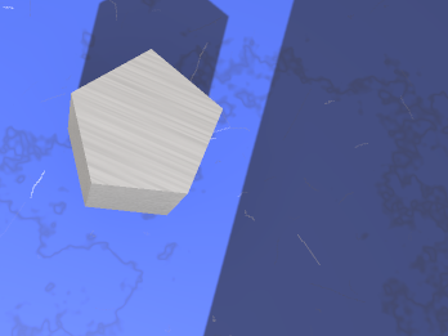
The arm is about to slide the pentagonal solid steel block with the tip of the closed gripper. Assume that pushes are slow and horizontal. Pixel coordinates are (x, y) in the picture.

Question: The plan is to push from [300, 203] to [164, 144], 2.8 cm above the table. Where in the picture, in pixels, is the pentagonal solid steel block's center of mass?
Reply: [137, 141]

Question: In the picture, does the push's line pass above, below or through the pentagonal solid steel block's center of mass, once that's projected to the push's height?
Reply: Through it

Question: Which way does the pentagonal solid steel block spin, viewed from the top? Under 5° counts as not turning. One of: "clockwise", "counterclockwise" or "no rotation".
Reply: no rotation
